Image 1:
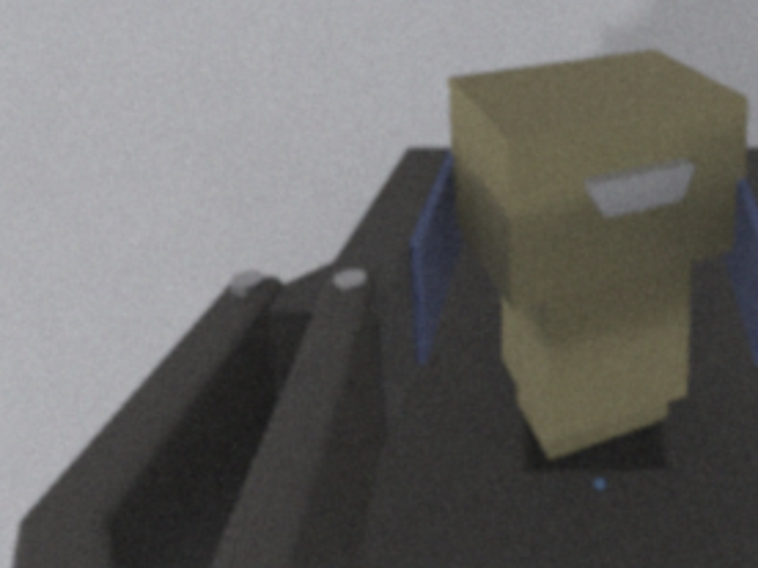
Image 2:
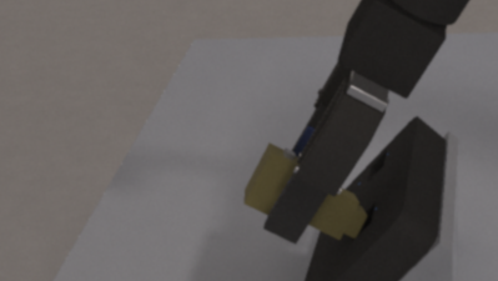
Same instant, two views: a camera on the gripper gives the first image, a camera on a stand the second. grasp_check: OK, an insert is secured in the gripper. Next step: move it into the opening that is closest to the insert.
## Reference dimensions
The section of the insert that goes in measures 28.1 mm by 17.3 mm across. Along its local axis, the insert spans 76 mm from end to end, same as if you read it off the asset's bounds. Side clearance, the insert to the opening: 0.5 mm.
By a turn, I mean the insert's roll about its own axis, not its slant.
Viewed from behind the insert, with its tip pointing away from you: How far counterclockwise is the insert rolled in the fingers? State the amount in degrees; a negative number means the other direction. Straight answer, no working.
25

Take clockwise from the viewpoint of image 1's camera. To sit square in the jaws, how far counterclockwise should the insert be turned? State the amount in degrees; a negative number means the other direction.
-25

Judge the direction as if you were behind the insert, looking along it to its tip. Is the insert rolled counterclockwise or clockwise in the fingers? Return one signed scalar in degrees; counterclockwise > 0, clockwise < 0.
25
